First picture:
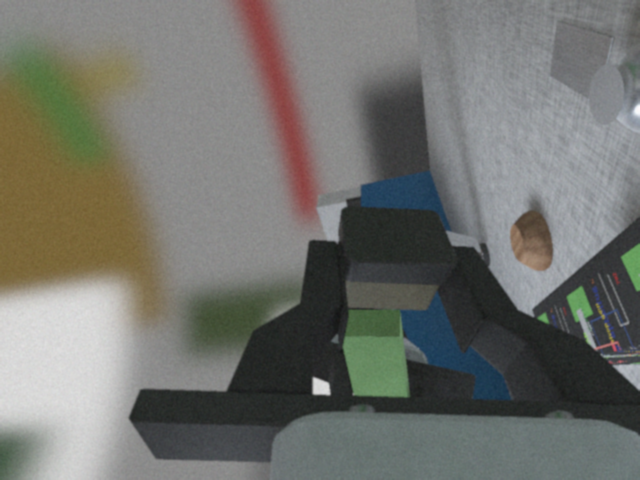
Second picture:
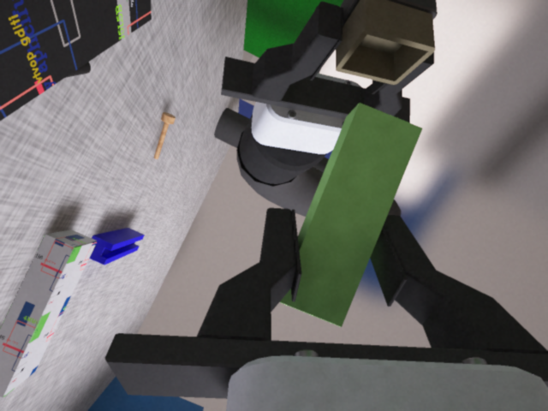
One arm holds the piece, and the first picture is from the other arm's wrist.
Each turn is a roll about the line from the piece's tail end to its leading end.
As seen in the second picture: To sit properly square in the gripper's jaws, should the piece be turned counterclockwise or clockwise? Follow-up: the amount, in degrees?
2° clockwise
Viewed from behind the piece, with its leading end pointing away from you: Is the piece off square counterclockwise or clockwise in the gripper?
counterclockwise
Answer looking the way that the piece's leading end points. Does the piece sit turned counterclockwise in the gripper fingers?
yes
